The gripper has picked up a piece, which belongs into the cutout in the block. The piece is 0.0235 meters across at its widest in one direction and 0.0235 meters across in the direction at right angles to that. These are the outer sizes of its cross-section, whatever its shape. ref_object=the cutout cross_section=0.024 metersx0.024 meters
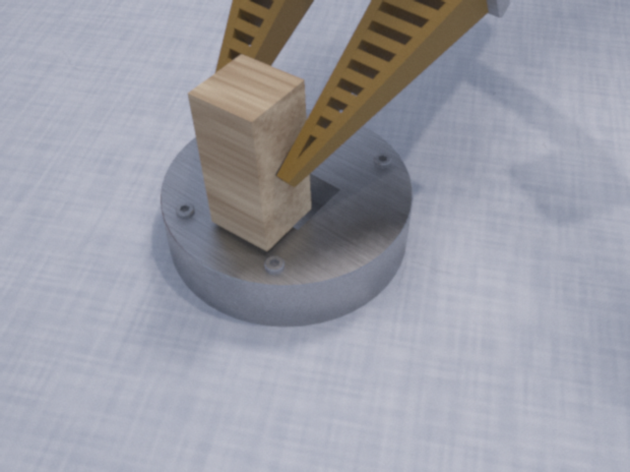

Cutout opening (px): x=292, y=193
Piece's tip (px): x=261, y=214
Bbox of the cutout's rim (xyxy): [243, 160, 340, 230]
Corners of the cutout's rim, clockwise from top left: x=243, y=198, x=286, y=160, x=340, y=189, x=298, y=230
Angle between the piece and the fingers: 56 degrees
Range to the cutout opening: 25.4 cm
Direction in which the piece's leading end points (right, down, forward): [0.03, 0.69, 0.73]
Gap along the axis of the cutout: 2.0 mm
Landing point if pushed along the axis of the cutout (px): x=262, y=218
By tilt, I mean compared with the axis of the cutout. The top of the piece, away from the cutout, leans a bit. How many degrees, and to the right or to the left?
2° to the left
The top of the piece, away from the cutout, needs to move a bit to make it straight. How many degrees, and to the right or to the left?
2° to the right
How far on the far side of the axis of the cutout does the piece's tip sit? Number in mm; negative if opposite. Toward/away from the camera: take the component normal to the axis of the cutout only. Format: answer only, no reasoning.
-11.3
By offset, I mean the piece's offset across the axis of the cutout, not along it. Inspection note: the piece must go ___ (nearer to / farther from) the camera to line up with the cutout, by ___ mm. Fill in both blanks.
Farther from, 11.3 mm
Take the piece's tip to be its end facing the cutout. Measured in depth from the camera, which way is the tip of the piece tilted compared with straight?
Toward the camera
